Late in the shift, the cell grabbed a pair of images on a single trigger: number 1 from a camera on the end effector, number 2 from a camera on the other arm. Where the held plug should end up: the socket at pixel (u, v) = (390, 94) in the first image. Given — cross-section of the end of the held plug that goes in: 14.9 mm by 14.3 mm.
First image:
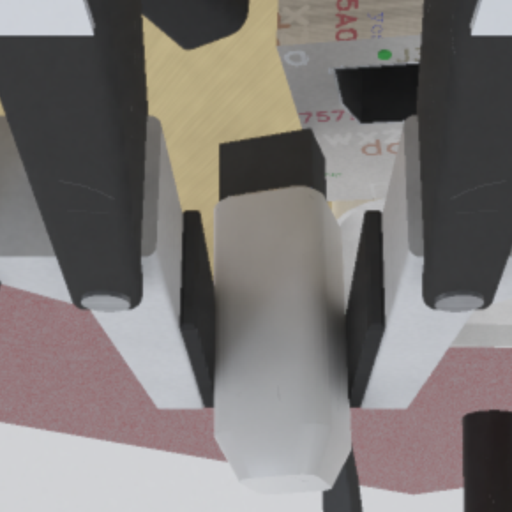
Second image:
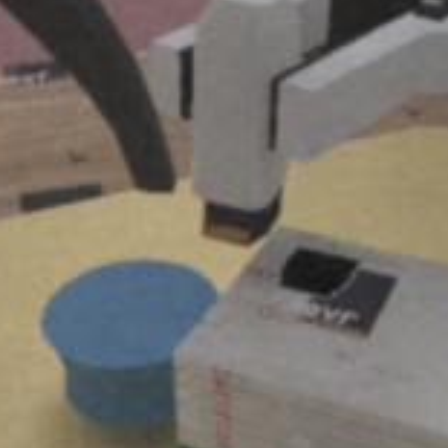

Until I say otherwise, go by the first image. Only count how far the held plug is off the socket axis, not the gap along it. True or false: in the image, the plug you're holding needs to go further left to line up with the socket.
False

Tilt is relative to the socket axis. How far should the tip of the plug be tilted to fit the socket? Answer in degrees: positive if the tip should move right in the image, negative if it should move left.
+3.6°

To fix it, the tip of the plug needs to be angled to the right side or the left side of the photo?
It needs to be angled to the right side.

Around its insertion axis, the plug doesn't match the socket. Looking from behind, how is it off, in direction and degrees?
Counter-clockwise by 5.2°

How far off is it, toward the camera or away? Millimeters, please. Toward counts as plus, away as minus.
-5 mm

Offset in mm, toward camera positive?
-5 mm

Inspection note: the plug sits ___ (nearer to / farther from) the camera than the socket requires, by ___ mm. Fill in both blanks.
Farther from, 5 mm
